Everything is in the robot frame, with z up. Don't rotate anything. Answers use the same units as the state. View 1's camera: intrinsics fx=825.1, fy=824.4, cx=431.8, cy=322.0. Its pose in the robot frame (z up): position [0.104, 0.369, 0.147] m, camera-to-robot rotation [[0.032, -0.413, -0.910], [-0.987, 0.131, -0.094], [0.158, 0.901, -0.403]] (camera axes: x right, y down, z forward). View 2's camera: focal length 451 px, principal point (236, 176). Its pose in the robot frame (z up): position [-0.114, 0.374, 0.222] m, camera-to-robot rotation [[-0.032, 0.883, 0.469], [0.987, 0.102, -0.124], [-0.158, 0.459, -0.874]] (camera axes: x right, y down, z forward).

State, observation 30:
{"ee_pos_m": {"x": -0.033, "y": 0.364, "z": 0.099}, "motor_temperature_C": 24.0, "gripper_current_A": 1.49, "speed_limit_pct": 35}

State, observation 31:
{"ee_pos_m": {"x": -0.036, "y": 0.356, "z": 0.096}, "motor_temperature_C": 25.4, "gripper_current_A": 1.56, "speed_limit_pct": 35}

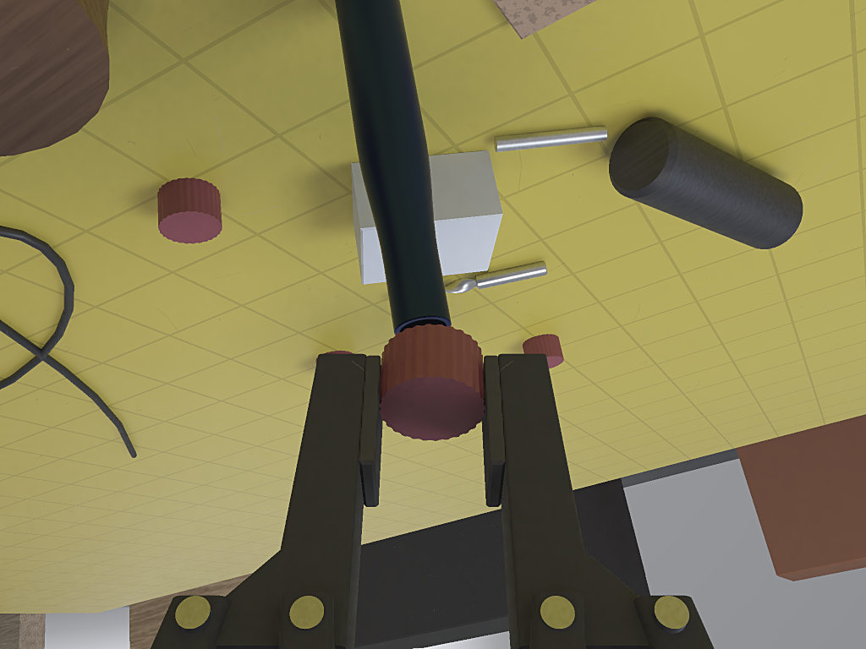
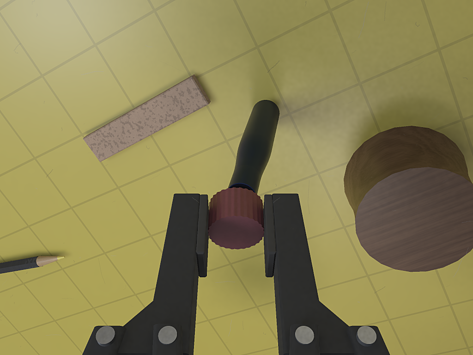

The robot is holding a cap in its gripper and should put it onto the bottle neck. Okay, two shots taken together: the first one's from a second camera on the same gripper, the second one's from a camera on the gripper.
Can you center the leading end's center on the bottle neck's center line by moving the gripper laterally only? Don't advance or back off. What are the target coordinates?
{"x": -0.036, "y": 0.357, "z": 0.096}
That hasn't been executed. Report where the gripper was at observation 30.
{"x": -0.033, "y": 0.364, "z": 0.099}
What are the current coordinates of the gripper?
{"x": -0.036, "y": 0.356, "z": 0.096}
